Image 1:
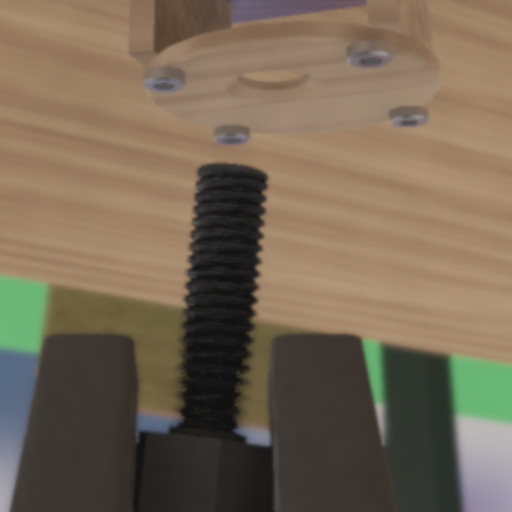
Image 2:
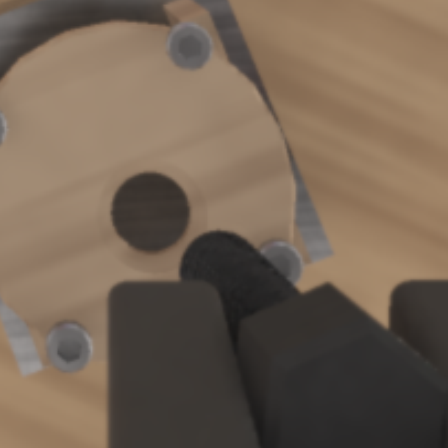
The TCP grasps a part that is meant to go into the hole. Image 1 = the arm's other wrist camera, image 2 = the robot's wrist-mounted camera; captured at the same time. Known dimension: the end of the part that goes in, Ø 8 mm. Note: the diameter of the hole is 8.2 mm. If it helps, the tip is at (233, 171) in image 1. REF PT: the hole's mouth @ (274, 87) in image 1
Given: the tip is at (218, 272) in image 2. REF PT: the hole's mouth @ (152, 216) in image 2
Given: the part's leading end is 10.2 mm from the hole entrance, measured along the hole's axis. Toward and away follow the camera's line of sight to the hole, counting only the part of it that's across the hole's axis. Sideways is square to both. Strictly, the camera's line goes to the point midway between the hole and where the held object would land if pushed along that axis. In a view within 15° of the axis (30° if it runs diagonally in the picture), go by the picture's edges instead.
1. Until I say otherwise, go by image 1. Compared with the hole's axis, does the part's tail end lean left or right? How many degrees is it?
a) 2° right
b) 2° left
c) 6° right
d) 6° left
d
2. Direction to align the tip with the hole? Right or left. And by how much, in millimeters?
right, 4.8 mm
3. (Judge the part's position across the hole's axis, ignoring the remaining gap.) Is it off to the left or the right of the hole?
left
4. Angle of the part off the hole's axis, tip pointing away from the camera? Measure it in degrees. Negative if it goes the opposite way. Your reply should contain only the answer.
0
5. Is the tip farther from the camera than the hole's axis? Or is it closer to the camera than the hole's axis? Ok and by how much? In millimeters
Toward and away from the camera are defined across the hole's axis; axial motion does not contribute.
closer, 2.6 mm
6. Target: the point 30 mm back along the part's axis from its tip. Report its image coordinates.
(202, 489)
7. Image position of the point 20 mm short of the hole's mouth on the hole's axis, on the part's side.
(280, 270)
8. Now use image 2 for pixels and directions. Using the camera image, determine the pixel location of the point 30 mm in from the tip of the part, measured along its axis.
(340, 409)
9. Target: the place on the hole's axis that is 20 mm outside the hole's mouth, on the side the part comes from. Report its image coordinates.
(179, 281)
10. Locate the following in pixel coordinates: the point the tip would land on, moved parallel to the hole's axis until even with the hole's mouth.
(201, 239)
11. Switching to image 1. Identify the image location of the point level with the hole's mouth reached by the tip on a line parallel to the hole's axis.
(231, 80)
